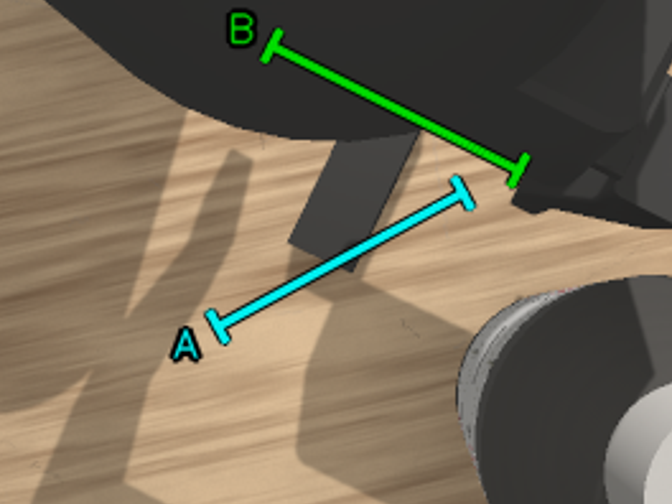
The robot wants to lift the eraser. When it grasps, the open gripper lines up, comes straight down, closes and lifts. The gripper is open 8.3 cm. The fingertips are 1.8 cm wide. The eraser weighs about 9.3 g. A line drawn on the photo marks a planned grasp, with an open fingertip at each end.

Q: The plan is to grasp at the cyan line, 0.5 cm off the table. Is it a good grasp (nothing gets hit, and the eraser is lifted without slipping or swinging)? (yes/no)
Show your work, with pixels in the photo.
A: Open fingertips: (217, 326) and (462, 193)
Way in: clear.
The fingers overlap it by 0.7 cm from their tips.
They meet a corner or a slope.
That's too steep for friction to hold.
Answer: no
